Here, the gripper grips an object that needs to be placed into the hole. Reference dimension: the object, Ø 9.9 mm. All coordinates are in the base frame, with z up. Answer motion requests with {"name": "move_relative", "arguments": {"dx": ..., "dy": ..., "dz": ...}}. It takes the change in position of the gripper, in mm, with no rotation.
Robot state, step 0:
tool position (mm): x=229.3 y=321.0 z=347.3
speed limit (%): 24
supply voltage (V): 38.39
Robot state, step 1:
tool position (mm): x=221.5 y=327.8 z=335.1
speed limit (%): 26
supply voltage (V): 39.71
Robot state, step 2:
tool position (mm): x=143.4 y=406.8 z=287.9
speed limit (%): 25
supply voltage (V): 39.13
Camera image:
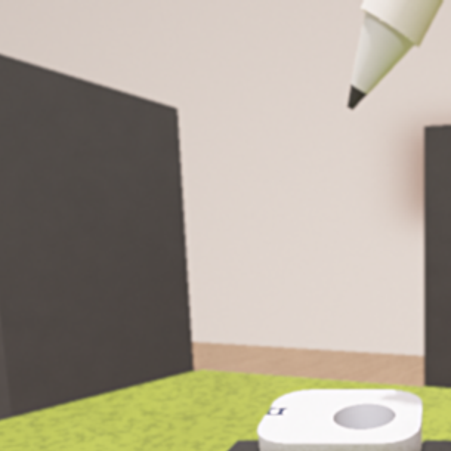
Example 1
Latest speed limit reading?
25%
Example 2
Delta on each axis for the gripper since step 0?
x=-85.9 y=85.8 z=-59.4
